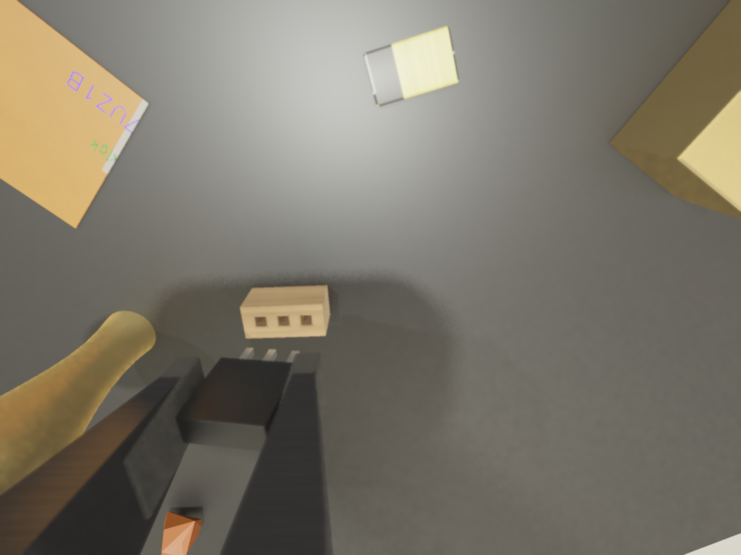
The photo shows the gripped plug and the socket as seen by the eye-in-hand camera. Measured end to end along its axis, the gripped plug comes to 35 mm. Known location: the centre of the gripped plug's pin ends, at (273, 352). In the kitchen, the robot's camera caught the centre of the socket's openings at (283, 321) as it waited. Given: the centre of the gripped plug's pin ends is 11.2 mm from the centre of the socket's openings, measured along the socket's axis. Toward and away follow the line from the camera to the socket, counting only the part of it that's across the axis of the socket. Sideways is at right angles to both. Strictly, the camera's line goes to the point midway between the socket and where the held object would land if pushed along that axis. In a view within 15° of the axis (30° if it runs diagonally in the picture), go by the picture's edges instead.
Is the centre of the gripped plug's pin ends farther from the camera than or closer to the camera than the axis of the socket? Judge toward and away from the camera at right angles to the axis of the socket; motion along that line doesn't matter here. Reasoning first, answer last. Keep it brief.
Leading end at (273, 352), socket at (283, 321)
Gap along the axis ≈ 11.2 mm
Pushed straight in, it lands at (280, 334)
Its miss has a component of 13.3 px farther from the camera
Scale that way ≈ 2.43 px/mm
Offset = 13.3 / 2.43 = 5.5 mm
Answer: farther
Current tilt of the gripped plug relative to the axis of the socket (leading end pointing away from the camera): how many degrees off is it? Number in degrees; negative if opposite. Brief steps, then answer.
Leading end at (273, 352)
30 mm back along its center line: (231, 419)
If it were straight, that would be at (247, 415)
The difference has a component of 10.4 px farther from the camera
At about 2.87 px/mm, that's 10.4 / 2.87 = 3.6 mm
Its tail end leans asin(3.6 / 30) = 7° that way, so its leading end points closer to the camera
Answer: -7
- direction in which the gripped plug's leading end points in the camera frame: [0.17, -0.45, 0.88]
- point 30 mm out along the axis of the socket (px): (262, 373)
